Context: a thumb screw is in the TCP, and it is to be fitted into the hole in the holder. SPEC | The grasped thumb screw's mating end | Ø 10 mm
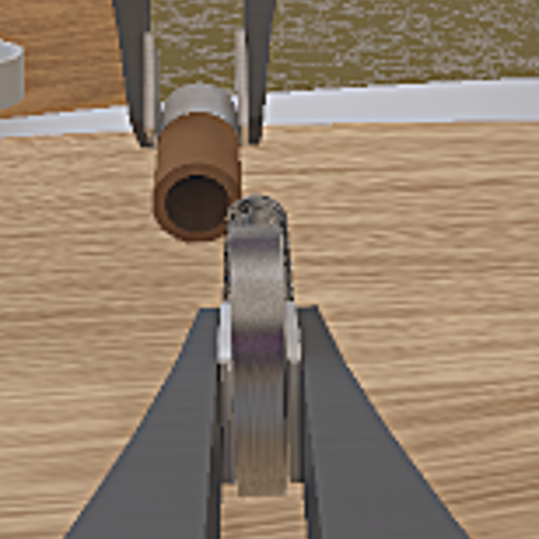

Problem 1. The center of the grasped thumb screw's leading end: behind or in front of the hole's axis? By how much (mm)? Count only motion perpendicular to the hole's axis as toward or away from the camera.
Behind, 2.7 mm
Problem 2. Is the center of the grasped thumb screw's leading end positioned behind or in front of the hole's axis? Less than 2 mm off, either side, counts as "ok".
Behind
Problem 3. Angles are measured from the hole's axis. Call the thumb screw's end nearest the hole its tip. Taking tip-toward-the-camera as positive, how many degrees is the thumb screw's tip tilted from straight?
-2 degrees
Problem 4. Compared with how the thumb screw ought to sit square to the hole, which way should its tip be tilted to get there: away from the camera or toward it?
Toward it
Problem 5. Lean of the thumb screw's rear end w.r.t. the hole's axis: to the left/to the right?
Left
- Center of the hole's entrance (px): [197, 204]
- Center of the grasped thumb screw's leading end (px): [256, 221]
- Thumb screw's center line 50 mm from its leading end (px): [260, 417]
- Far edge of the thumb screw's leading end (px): [257, 248]
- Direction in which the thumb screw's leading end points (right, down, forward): [-0.02, -0.55, 0.84]
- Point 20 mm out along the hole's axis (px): [195, 271]
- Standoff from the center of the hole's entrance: 1.2 mm
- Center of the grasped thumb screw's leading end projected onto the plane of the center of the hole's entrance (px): [256, 217]
